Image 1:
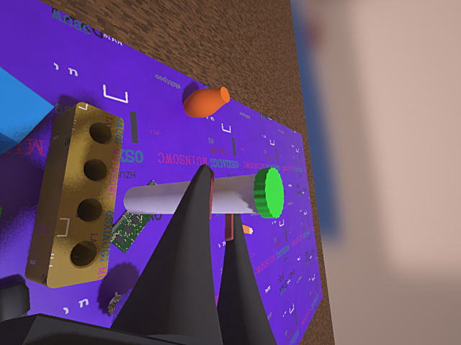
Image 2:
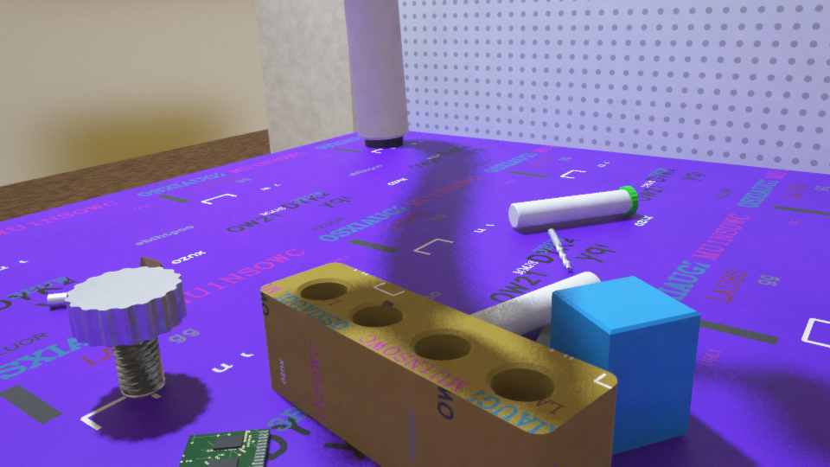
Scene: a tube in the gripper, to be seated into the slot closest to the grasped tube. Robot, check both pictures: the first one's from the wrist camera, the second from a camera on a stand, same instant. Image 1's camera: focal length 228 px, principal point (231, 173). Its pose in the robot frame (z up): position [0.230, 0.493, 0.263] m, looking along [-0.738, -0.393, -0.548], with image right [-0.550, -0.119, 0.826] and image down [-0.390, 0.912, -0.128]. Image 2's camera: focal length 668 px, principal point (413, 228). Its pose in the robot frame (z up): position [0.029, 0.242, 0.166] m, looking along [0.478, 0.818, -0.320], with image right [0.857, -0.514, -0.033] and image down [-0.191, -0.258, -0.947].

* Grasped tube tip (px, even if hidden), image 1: (135, 200)
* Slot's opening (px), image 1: (91, 209)
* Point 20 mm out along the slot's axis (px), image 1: (102, 208)
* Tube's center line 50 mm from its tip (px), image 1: (190, 197)
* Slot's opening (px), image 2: (377, 313)
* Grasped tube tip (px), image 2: (383, 135)
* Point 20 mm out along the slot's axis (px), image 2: (374, 266)
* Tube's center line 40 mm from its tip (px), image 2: (372, 20)
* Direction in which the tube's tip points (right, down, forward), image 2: [0.08, 0.94, 0.33]
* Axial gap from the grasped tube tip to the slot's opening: 71.3 mm
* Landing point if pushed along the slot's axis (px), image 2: (392, 312)
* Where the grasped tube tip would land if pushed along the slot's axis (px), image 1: (85, 205)

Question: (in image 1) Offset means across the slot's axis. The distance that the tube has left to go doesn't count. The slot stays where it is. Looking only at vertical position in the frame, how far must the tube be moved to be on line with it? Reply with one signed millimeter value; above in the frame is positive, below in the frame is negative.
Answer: -4.1 mm

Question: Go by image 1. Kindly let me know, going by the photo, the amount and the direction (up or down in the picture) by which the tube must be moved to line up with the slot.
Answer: Down, 4.1 mm

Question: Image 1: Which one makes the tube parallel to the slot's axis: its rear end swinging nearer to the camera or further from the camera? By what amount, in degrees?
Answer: Nearer, 2°

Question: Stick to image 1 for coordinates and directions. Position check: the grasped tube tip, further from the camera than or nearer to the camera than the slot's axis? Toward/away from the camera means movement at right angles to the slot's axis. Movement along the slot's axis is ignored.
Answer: Nearer

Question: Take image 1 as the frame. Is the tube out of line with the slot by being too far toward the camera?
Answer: Yes

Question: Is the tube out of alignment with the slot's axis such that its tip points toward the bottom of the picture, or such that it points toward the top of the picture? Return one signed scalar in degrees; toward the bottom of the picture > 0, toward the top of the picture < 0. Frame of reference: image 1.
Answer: -2

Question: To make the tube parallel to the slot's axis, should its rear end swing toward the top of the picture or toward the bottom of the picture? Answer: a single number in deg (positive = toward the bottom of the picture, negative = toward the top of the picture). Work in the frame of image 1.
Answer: -2
